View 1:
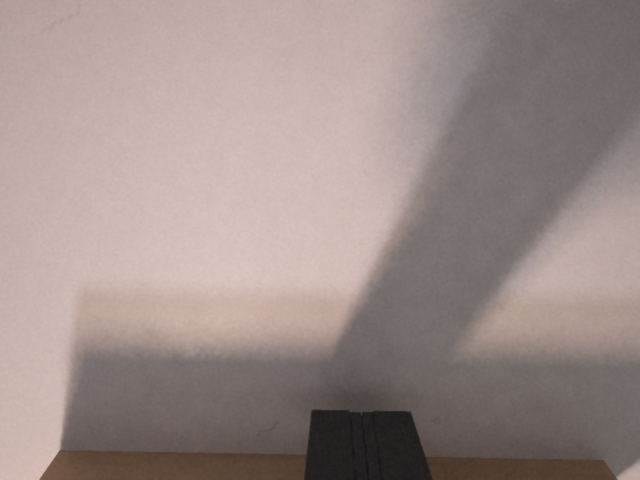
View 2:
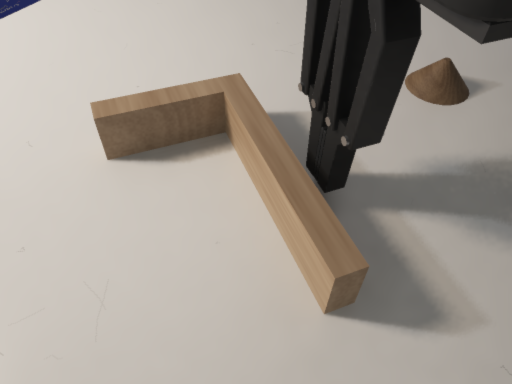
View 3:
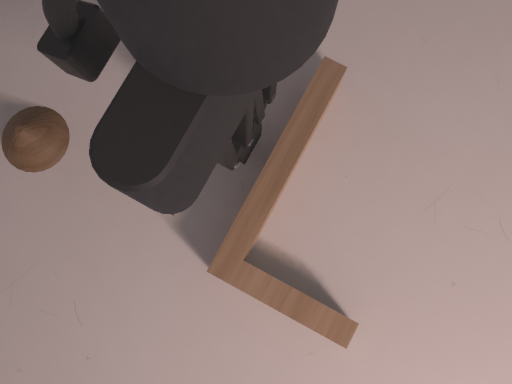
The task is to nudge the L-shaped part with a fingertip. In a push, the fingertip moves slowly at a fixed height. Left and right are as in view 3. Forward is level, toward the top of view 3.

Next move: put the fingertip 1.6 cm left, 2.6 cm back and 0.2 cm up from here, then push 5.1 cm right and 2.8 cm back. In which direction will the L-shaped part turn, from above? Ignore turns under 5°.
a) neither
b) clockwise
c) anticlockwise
a
